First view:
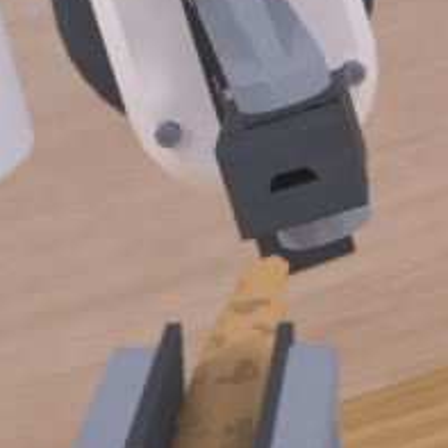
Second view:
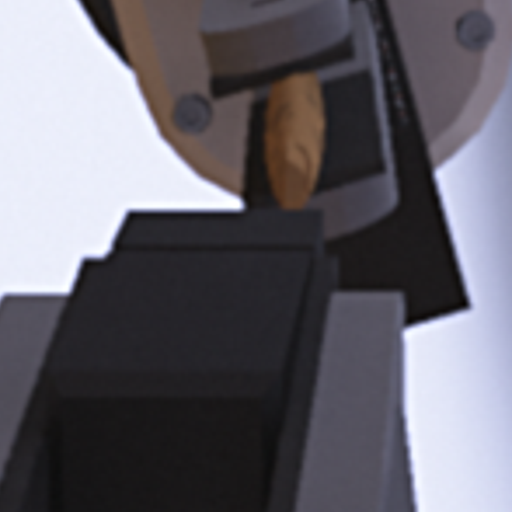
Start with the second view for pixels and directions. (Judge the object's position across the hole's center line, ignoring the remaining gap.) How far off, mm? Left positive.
-1.4 mm

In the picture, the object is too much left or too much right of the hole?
Too much right

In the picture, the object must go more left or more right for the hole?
More left

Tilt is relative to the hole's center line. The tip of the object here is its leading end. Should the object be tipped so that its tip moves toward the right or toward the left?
Its tip should move toward the left.

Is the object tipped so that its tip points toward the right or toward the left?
Its tip points toward the right.

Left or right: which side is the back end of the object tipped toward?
Left

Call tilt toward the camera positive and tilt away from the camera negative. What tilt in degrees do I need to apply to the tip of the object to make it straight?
-7°

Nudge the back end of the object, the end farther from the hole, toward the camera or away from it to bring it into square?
Toward the camera

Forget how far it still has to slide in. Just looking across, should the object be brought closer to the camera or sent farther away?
closer

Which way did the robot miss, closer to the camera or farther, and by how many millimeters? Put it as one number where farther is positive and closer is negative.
+1.5 mm
